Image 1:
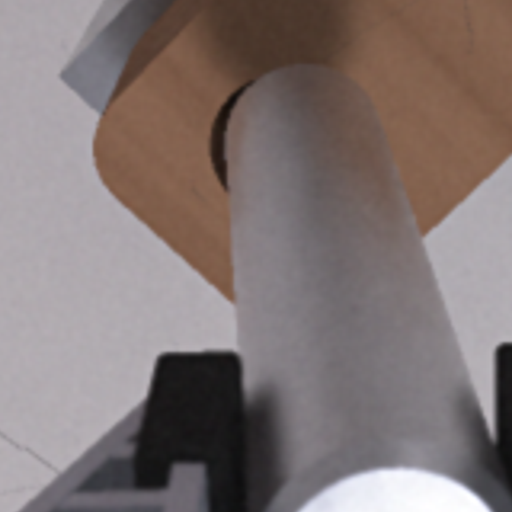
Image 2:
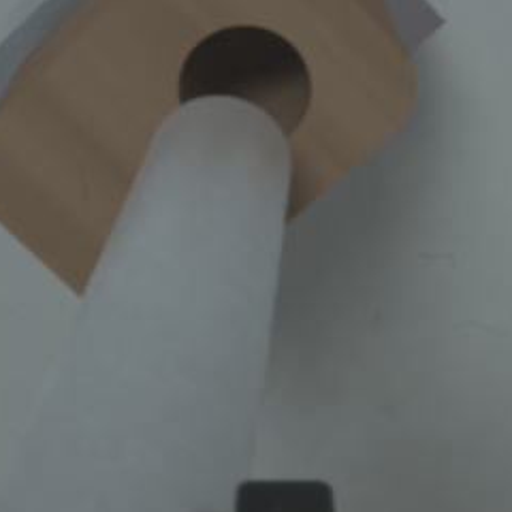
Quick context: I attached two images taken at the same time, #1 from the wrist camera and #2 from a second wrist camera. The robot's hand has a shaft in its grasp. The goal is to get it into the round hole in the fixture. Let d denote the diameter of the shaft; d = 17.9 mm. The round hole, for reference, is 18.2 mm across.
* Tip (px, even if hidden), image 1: x=303, y=138
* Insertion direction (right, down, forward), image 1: [0.01, -0.42, 0.91]
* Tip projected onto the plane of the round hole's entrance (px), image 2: x=223, y=123
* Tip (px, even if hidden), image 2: x=221, y=159
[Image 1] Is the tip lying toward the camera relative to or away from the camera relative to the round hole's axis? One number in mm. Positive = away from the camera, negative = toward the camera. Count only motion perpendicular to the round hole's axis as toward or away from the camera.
-5
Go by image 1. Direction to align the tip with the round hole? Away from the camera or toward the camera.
Away
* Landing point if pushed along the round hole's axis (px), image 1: x=306, y=107
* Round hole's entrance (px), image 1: x=284, y=147
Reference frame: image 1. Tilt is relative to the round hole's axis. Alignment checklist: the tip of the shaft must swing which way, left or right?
right
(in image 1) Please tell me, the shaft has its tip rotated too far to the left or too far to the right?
Too far to the left.
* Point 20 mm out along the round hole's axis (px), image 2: x=243, y=140
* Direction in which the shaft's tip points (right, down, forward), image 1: [-0.06, -0.42, 0.91]
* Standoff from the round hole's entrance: 14 mm
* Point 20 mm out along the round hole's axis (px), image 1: x=278, y=197
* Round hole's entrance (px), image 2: x=244, y=89
